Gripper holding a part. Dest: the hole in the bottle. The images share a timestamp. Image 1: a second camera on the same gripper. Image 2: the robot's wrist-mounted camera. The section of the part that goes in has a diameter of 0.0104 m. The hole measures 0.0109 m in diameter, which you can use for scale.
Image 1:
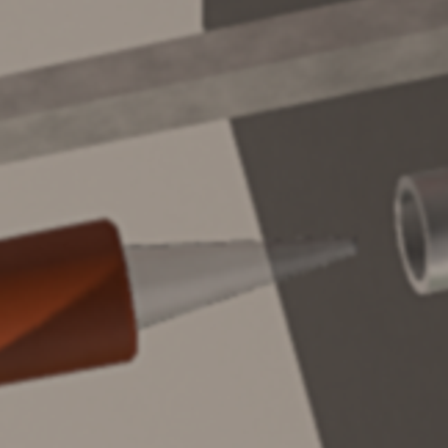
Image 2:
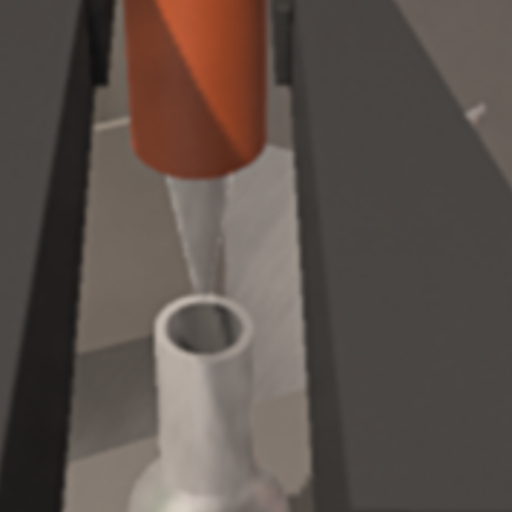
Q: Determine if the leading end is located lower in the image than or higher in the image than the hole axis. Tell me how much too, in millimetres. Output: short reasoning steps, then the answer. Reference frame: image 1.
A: Leading end at [355, 244], hole at [412, 234]
Gap along the axis ≈ 6.3 mm
Pushed straight in, it lands at [412, 234]
Its miss has a component of 0.7 px up in the image
Scale that way ≈ 8.64 px/mm
Offset = 0.7 / 8.64 = 0.1 mm
Answer: 0.1 mm higher
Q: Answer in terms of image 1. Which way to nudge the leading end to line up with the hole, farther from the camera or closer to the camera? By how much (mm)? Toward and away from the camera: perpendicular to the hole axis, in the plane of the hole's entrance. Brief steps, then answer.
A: Image 1: leading end at [355, 244], hole at [412, 234]
Image 2: leading end at [203, 293], hole at [203, 327]
Let g be the gap along the axis, d the offset away from image 1's camera, and s the offset downward in image 1
s ≈ -0.1 mm
In image 1 it looks 6.2 mm out along the axis: 0.97 g + 0.23 d = 6.2
In image 2 it looks 0.0 mm across the axis (right is positive): -0.45 d - 0.89 s = 0.0
Solving: g = 6.3 mm, d = 0.2 mm
Answer: 0.2 mm closer
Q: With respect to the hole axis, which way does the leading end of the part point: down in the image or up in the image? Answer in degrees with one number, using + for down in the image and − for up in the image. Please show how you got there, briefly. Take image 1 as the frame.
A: Leading end at [355, 244]
30 mm back along its center line: [95, 294]
If it were straight, that would be at [95, 293]
The difference has a component of 1.1 px down in the image
At about 8.33 px/mm, that's 1.1 / 8.33 = 0.1 mm
Its tail end leans asin(0.1 / 30) = 0° that way
Answer: 0
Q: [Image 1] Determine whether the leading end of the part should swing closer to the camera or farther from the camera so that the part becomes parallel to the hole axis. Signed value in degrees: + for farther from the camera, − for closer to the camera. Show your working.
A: If it were straight, the part would be seen about 79° from end-on
It's seen about 79° from end-on
Its tail end leans 79 - 79 = 0°
Answer: 0
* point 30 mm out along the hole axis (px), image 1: [148, 284]
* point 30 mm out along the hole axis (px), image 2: [199, 159]
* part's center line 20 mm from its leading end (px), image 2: [200, 181]
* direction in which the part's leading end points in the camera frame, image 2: [0.06, 0.82, 0.56]
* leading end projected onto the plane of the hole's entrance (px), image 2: [204, 327]
